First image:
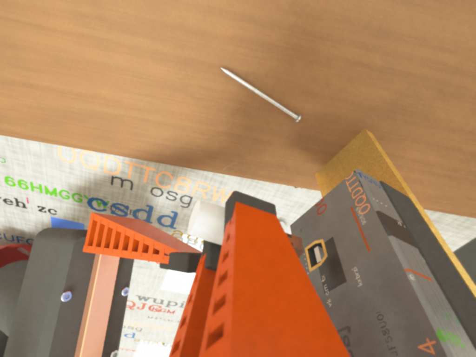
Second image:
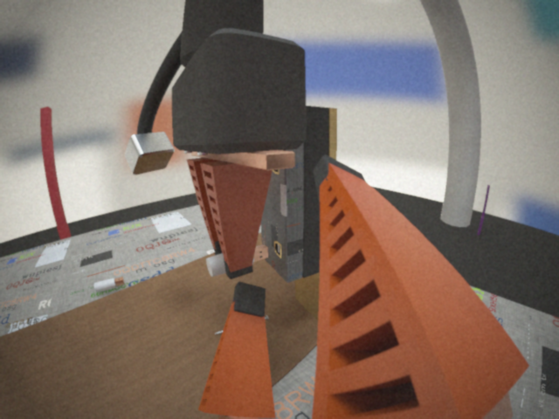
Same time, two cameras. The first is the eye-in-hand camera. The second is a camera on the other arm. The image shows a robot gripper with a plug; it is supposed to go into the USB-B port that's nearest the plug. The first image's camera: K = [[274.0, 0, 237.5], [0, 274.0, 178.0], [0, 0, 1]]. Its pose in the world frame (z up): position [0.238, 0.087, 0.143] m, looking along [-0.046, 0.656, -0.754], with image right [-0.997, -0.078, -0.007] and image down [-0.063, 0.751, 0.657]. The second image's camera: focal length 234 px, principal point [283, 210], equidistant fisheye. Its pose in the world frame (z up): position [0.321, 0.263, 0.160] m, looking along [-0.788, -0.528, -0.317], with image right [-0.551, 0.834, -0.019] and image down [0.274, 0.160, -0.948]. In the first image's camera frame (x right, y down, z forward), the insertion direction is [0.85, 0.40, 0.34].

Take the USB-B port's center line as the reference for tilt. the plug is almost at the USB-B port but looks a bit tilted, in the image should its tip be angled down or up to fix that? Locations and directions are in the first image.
its tip should be angled down.

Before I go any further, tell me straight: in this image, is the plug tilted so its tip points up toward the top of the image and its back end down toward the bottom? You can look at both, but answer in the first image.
Yes

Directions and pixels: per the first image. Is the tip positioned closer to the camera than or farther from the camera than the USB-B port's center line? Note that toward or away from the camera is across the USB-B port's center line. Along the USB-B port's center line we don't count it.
closer

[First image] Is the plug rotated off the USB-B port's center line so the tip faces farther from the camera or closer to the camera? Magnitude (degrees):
4° closer

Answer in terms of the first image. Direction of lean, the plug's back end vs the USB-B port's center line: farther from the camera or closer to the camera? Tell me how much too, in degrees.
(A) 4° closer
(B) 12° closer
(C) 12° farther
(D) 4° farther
D
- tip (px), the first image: [297, 249]
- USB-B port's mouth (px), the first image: [316, 253]
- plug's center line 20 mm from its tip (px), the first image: [250, 234]
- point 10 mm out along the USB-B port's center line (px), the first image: [296, 245]
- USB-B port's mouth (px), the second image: [277, 248]
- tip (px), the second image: [265, 250]
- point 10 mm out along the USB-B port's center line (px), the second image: [265, 252]
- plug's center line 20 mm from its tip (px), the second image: [239, 258]
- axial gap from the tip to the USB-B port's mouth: 9.6 mm
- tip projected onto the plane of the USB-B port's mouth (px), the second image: [277, 246]
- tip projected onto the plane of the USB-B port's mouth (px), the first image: [316, 257]

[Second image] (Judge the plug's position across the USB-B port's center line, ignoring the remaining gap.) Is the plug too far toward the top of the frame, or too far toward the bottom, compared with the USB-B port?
Too far toward the top

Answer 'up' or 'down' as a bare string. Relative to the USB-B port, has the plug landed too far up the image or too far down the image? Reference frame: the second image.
up
